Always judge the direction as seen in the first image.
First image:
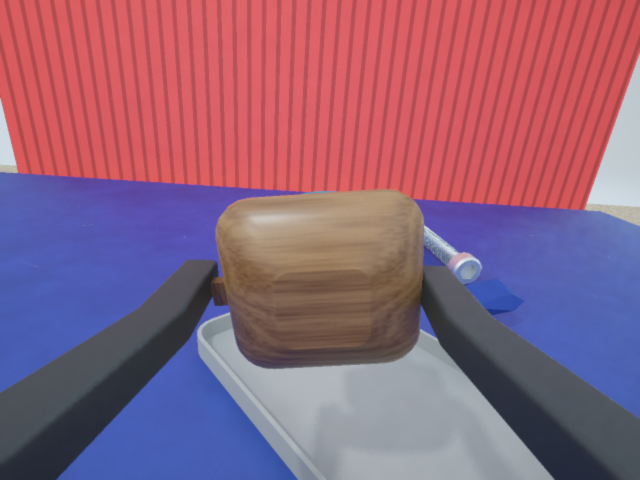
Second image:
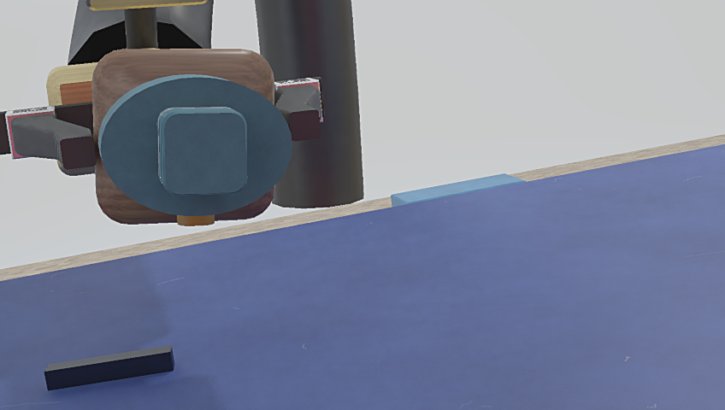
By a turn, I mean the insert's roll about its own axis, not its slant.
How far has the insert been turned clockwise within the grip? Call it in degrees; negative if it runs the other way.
-6

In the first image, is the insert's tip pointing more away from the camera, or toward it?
away
